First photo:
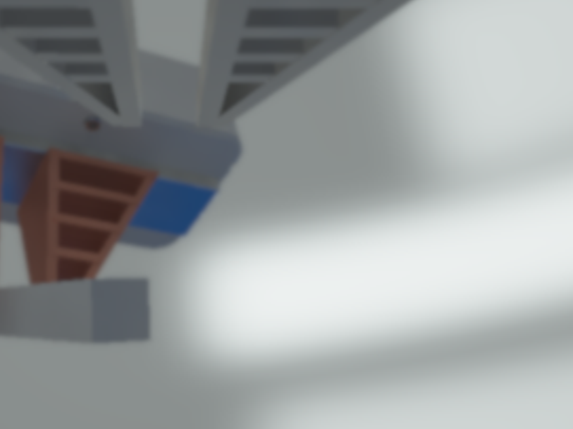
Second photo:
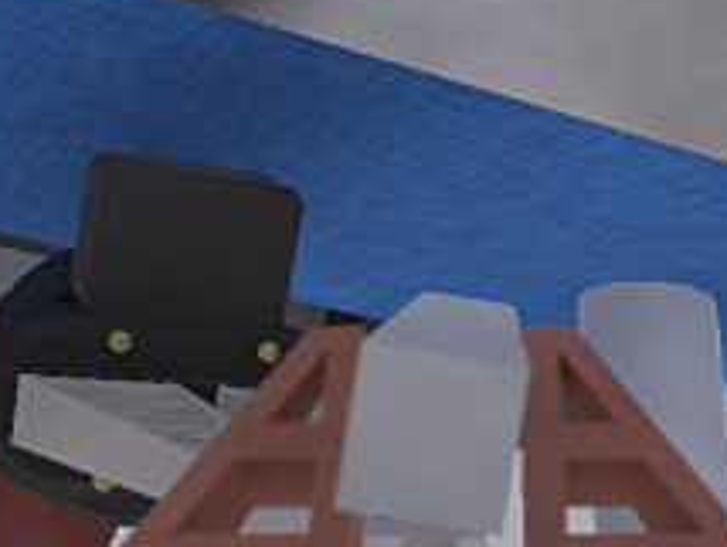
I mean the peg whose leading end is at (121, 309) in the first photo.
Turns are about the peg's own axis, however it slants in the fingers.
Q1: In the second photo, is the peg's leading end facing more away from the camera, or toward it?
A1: away
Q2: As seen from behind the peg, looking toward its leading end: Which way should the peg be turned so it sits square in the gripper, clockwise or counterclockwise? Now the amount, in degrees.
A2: counterclockwise, 9°
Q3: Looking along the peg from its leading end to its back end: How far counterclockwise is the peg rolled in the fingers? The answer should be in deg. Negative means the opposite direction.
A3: 9
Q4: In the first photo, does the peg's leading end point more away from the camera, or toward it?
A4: toward
